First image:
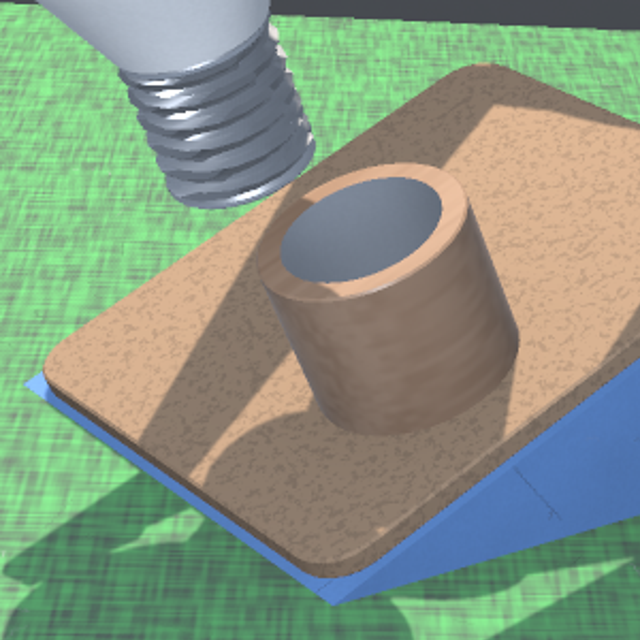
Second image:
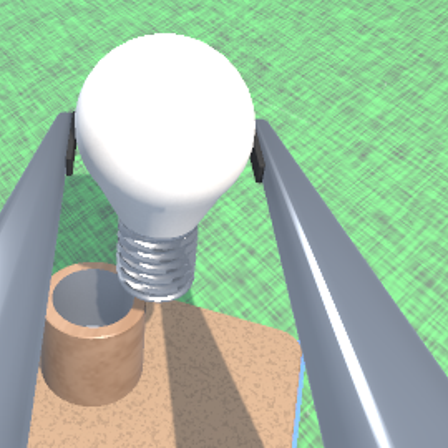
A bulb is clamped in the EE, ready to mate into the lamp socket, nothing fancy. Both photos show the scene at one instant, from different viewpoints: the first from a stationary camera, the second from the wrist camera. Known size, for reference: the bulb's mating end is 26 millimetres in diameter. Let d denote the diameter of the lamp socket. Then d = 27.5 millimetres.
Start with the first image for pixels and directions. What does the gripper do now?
Swing the bulb's tail end 2.5 degrees left, pivoting on its leading end. Move the bulb 13.4 mm right and 15.2 mm toward the camera. Then slide it straight in.
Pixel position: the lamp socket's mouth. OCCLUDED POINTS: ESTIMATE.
(360, 229)
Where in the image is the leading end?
(243, 168)
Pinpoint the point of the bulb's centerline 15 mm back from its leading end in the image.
(212, 89)
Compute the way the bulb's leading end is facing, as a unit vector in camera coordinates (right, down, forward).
[0.22, 0.75, 0.62]
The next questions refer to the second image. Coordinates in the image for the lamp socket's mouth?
(93, 296)
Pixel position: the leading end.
(155, 275)
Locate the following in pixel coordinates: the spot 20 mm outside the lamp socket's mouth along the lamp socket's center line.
(93, 246)
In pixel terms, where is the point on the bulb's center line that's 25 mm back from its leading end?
(158, 213)
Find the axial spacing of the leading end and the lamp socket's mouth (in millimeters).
9.8 mm
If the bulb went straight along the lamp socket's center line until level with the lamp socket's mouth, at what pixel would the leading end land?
(153, 298)
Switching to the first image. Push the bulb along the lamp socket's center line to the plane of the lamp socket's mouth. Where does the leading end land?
(264, 215)
